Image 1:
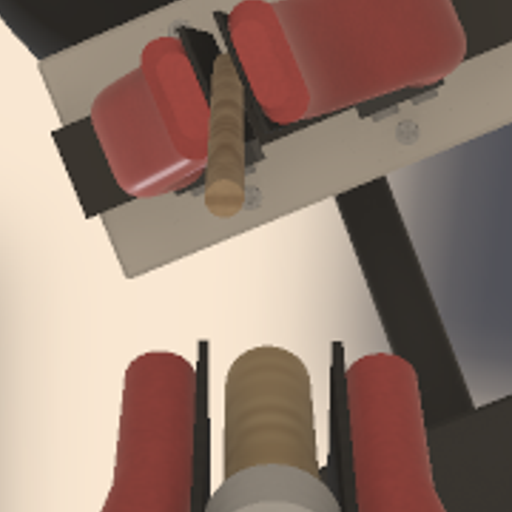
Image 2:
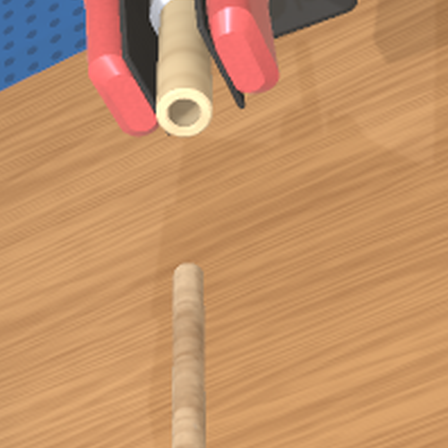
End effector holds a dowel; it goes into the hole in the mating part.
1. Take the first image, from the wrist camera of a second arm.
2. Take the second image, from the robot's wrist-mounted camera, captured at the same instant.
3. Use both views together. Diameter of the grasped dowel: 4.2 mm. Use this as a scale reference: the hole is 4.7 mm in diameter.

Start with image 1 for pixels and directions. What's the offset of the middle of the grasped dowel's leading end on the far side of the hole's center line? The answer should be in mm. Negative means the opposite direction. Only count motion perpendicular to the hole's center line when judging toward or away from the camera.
-12.1

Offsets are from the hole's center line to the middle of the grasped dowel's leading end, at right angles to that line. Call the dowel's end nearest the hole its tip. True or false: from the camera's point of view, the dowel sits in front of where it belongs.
True

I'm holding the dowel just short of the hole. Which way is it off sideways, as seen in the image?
Left.
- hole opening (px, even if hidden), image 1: (267, 384)
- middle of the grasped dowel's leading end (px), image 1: (224, 198)
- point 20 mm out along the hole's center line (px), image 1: (265, 309)
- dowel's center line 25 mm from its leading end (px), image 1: (226, 135)
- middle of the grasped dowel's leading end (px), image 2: (188, 274)
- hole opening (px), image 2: (184, 114)
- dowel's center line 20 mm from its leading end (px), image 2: (188, 373)
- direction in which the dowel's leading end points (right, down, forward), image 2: [0.04, -0.68, 0.74]
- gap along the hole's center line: 20.6 mm
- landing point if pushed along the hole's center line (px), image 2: (188, 188)
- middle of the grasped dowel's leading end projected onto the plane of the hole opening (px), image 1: (222, 263)

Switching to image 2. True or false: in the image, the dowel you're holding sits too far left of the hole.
False

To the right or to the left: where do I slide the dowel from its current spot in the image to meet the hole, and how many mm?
To the left, 0.7 mm
